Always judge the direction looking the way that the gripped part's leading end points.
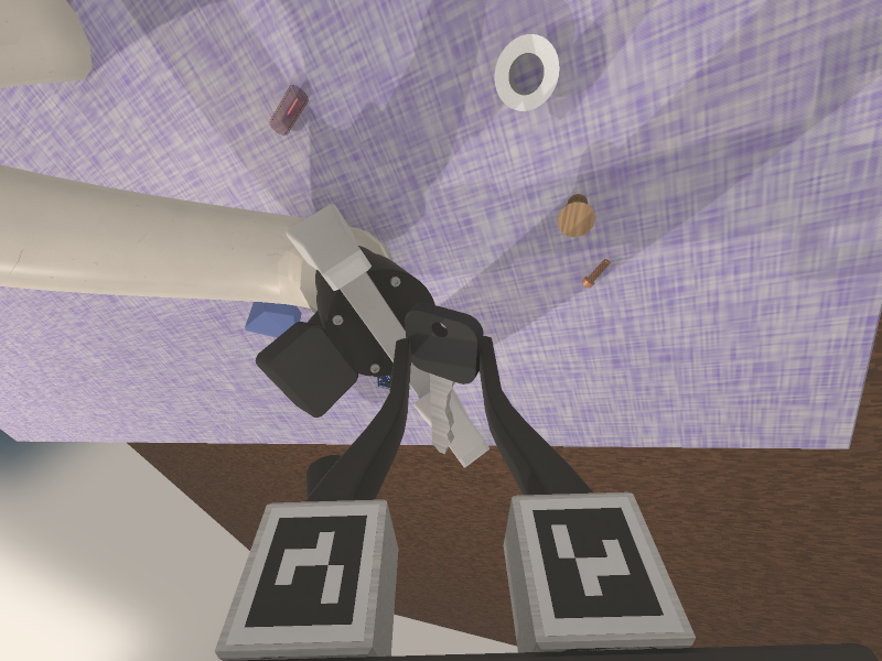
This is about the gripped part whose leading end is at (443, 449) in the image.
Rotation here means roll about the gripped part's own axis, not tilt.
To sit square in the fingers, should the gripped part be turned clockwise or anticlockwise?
anticlockwise
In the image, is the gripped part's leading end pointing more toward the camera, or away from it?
away
